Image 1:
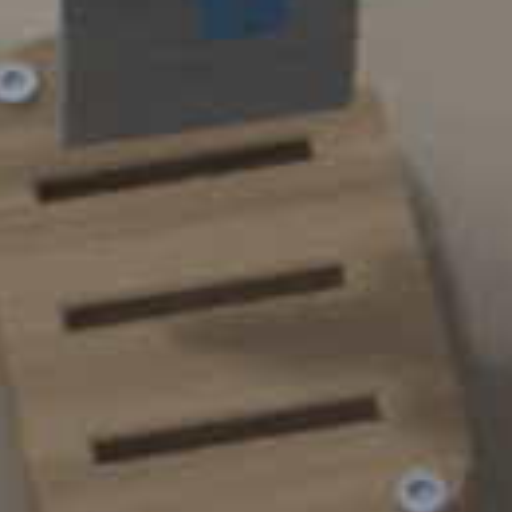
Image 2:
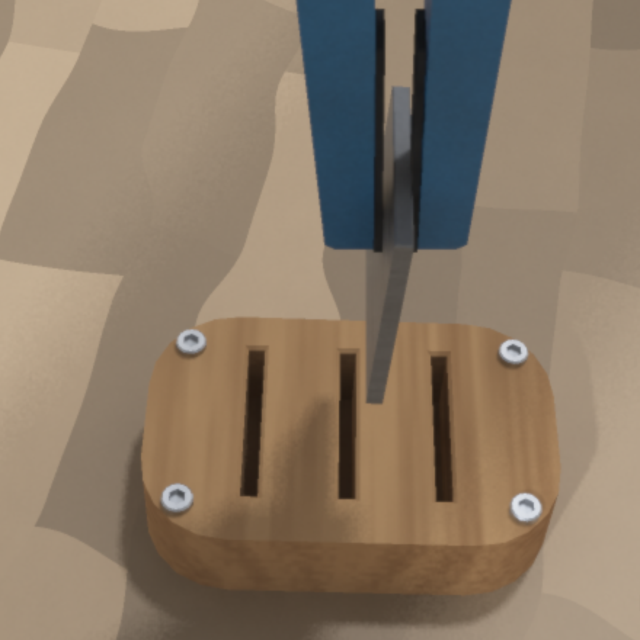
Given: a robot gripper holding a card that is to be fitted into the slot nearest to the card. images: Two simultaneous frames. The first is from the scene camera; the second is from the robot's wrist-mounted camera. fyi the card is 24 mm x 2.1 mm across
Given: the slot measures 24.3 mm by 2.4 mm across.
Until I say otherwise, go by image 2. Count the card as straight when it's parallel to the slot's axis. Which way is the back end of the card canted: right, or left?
It's canted right.
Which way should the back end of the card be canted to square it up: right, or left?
It should be canted left.
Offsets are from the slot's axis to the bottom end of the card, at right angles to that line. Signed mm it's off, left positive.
-2 mm
